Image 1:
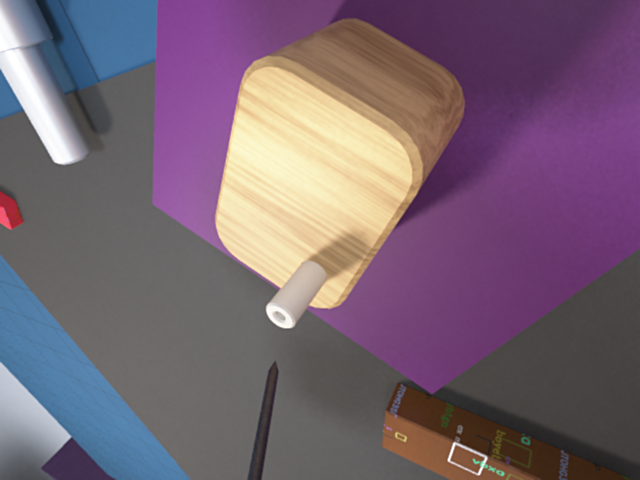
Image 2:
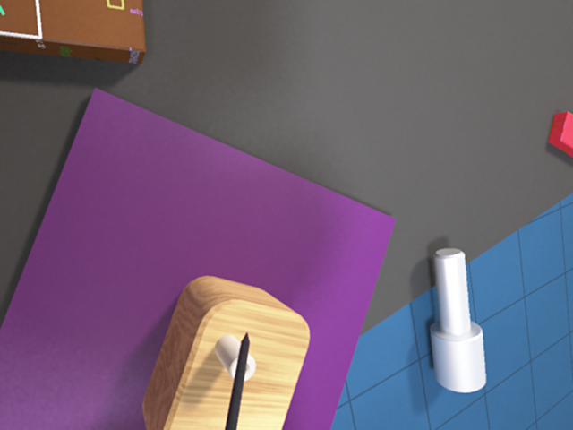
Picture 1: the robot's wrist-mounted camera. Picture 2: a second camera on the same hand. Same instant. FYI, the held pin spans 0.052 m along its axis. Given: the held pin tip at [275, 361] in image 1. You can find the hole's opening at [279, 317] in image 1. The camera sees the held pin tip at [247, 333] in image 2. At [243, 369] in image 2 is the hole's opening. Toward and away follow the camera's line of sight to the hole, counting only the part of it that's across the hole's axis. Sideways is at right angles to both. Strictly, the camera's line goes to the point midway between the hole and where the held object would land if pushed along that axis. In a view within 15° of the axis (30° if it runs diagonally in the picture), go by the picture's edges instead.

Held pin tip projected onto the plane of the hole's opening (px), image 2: [242, 328]
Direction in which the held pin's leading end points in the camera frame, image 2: [0.00, -0.38, 0.93]
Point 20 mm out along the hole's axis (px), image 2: [279, 417]
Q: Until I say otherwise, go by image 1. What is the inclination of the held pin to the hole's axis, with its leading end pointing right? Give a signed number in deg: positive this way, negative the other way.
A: -16
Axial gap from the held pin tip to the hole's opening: 0.32 cm
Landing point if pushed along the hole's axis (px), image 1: [283, 349]
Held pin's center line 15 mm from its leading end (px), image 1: [264, 420]
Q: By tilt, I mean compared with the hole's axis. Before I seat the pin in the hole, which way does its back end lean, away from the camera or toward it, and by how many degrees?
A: Toward the camera, by 28 degrees.
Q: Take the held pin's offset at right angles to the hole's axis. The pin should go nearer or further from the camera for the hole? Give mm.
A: Nearer, 9.0 mm.
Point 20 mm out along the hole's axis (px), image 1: [211, 406]
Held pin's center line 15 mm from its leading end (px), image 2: [237, 387]
